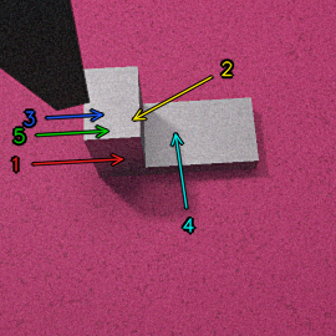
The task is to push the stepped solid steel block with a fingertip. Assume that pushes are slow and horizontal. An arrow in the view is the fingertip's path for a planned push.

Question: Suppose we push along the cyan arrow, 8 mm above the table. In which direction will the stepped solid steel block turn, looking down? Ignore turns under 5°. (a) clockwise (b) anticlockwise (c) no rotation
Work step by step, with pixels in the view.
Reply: The push goes from (186, 208) to (175, 134).
In the view, it goes mostly up.
The center of mass is at (146, 128). Projected to the push's height, it's at (147, 137).
The push's line passes right of the center of mass.
Pushing up, right of the center of mass, turns it counterclockwise.
Answer: b
